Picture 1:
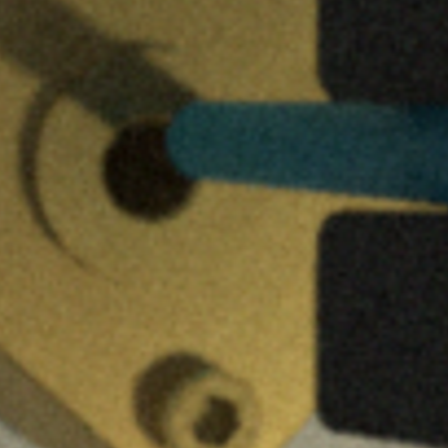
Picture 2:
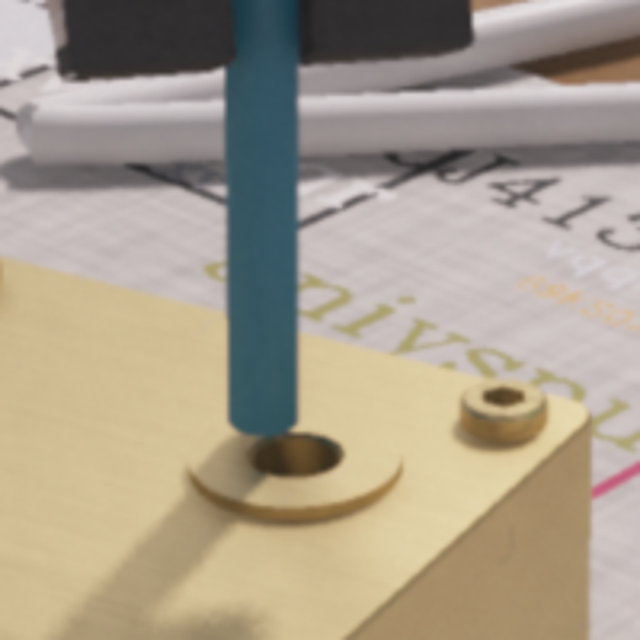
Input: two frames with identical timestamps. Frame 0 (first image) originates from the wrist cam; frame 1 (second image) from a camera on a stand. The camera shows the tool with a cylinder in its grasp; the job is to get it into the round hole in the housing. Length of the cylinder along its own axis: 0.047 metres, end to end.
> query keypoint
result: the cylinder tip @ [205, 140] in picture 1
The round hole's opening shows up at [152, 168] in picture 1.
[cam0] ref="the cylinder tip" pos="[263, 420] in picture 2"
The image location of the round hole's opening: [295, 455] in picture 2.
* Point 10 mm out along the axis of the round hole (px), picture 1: [211, 169]
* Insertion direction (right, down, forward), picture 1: [-0.13, 0.00, 0.99]
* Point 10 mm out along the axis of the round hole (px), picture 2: [291, 327]
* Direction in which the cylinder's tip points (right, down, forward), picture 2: [-0.09, 0.88, 0.46]
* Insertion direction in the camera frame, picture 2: [-0.06, 0.87, 0.48]
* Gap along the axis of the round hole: 1.4 mm
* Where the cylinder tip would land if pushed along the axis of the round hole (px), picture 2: [264, 438]
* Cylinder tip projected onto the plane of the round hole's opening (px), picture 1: [197, 140]
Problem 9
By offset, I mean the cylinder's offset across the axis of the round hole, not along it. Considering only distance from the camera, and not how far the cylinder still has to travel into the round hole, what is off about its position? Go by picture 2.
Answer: It is too far from the camera
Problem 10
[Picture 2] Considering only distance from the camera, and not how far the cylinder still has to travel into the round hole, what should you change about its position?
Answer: Move it closer to the camera
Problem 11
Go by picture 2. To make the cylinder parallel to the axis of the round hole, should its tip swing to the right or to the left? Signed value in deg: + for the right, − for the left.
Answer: 2
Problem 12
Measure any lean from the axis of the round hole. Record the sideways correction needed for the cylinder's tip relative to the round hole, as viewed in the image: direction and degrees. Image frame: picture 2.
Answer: Right, 2°
